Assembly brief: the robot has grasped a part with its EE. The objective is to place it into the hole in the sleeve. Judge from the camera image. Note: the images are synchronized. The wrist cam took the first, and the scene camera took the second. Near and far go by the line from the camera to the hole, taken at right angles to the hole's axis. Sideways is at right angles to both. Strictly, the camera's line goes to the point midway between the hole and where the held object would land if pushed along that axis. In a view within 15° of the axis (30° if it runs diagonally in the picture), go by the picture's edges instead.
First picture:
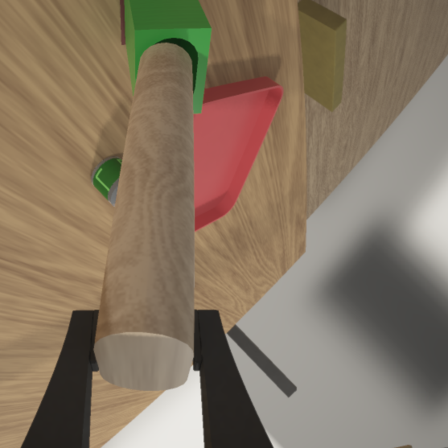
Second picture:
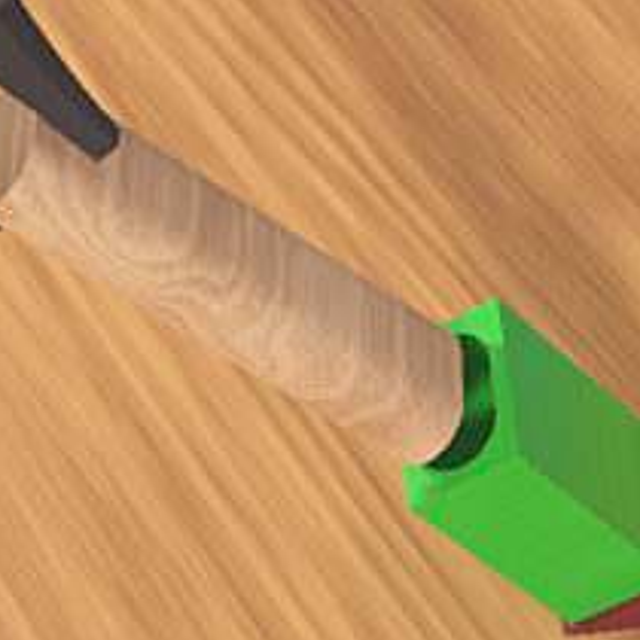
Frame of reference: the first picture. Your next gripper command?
Tilt the part's back end 8.7° to the right and 7.3° further from the camera, pivoting on its tip. Move the part 3.5 mm to the right and 0.9 mm further from the camera. Then guide it straight in.
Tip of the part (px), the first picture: [164, 81]
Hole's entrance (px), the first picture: [171, 74]
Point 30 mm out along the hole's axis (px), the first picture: [181, 116]
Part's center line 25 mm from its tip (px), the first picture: [162, 113]
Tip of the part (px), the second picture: [429, 397]
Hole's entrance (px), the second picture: [453, 401]
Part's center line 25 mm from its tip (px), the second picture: [355, 352]
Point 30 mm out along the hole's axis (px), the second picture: [382, 345]
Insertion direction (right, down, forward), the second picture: [0.54, 0.45, 0.71]
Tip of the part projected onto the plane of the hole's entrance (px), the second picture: [441, 407]
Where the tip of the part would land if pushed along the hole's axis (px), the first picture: [163, 75]
